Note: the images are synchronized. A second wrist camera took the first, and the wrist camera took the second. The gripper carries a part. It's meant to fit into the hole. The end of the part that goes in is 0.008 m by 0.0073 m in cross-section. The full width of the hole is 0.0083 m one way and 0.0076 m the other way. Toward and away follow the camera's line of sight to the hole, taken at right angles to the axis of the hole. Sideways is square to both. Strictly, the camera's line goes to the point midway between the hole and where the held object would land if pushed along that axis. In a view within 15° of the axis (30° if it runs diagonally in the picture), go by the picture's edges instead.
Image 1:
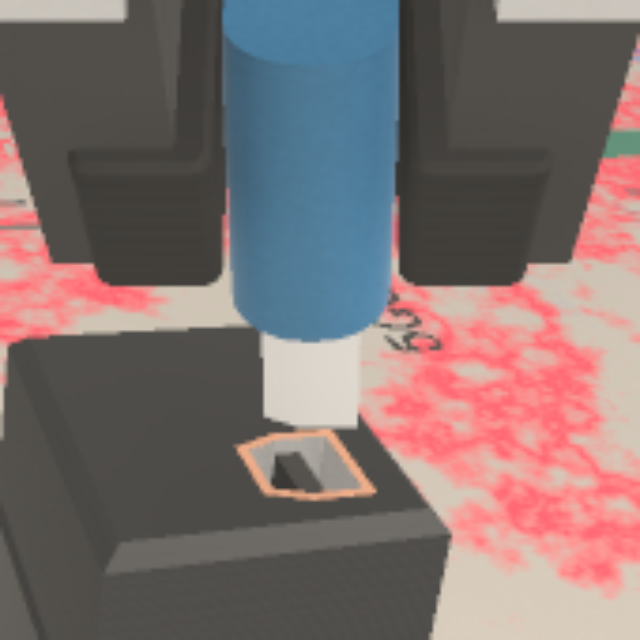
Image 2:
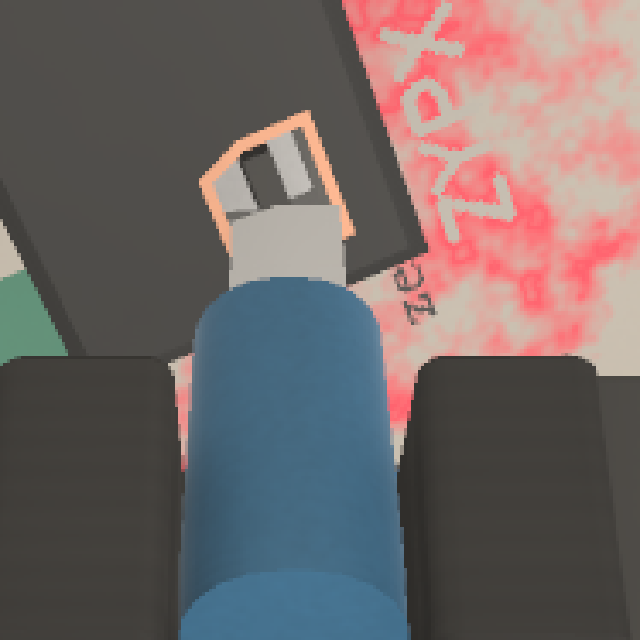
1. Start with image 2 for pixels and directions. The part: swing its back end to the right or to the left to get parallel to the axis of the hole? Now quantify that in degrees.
15° right
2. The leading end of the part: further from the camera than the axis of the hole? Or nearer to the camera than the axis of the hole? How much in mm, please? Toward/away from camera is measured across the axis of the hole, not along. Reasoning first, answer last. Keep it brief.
Image 2: tip at (284, 253), hole at (273, 198)
Image 1: tip at (310, 392), hole at (302, 465)
Let g be the gap along the axis, d the offset away from image 2's camera, and s the offset to the right in image 2
s ≈ -1.2 mm
In image 2 it looks 3.7 mm out along the axis: 0.29 g + 0.96 d + 0.02 s = 3.7
In image 1 it looks 5.7 mm out along the axis: 0.85 g - 0.44 d + 0.28 s = 5.7
Solving: g = 7.9 mm, d = 1.5 mm
Answer: 1.5 mm further
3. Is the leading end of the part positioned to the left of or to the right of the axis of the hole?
left
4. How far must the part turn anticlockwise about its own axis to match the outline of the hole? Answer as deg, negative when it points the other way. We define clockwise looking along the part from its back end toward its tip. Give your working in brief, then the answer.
Across its tip, its midline runs from (232, 253) to (337, 253)
Matched to the hole, that would run from (235, 269) to (335, 237)
So it's rolled about 20° clockwise
Answer: 20
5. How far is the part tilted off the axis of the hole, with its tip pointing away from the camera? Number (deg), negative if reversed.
-12
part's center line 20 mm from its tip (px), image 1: (310, 198)
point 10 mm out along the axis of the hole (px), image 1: (319, 359)
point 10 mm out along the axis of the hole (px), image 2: (295, 235)
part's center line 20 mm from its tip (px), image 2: (288, 447)
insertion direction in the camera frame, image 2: [-0.10, -0.42, 0.90]
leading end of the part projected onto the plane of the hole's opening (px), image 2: (268, 223)
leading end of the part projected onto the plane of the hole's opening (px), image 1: (297, 477)
